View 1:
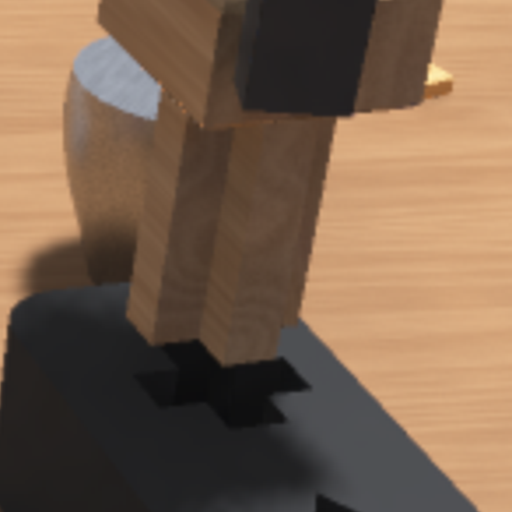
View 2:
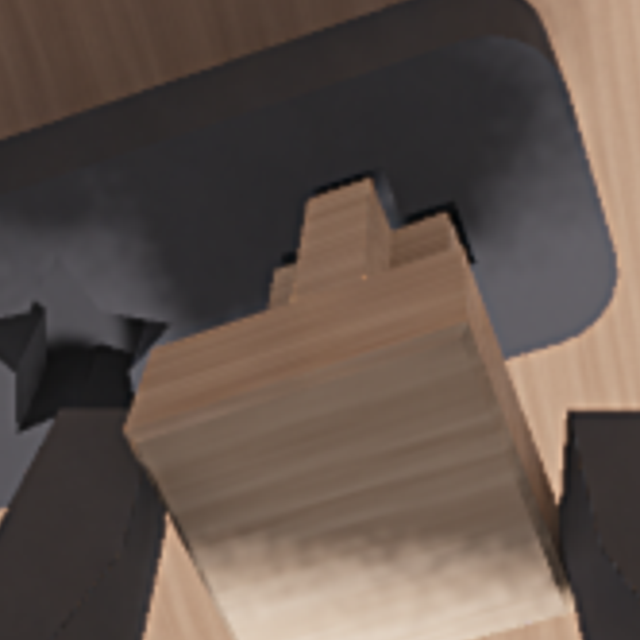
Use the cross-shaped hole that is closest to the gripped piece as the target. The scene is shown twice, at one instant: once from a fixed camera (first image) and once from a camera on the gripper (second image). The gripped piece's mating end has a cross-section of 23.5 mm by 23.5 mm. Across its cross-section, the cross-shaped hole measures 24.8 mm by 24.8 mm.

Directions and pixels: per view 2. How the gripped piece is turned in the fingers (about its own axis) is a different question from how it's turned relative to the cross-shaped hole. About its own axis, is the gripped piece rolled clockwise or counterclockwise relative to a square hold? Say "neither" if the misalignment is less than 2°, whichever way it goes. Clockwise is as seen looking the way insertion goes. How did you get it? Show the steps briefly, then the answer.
Across its tip, its midline runs from (287, 298) to (458, 241)
Square in the fingers, that would run from (280, 269) to (463, 271)
So it's rolled about 21° counterclockwise
So: Counterclockwise

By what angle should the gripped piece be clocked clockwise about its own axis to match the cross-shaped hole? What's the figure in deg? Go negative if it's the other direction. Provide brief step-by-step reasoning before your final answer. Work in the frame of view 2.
Across its tip, its midline runs from (287, 298) to (458, 241)
Matched to the cross-shaped hole, that would run from (286, 296) to (459, 243)
So it's rolled about 2° counterclockwise
So: +2

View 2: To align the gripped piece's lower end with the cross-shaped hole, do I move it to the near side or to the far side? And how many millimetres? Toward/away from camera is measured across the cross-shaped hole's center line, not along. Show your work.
View 2: tip at (371, 270), cross-shaped hole at (378, 259)
View 1: tip at (212, 320), cross-shaped hole at (222, 382)
Let g be the gap along the axis, d the offset away from view 2's camera, and s the offset to the right in view 2
s ≈ -0.8 mm
In view 2 it looks 1.3 mm out along the axis: 0.41 g + 0.91 d = 1.3
In view 1 it looks 8.3 mm out along the axis: 0.87 g + 0.09 d + 0.48 s = 8.3
Solving: g = 10.3 mm, d = -3.2 mm
So: 3.2 mm to the far side

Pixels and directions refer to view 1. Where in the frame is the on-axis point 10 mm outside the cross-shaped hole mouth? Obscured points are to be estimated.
(233, 321)

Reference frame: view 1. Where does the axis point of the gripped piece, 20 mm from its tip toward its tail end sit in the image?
(233, 196)

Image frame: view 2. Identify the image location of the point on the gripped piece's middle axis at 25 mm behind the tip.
(366, 363)

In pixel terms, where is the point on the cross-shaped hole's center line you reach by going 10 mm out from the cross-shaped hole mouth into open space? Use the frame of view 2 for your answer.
(377, 291)

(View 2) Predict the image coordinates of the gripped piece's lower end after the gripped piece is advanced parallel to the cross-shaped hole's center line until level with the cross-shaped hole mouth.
(372, 237)

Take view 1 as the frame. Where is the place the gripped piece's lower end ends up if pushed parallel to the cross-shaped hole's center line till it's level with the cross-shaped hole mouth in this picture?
(201, 383)
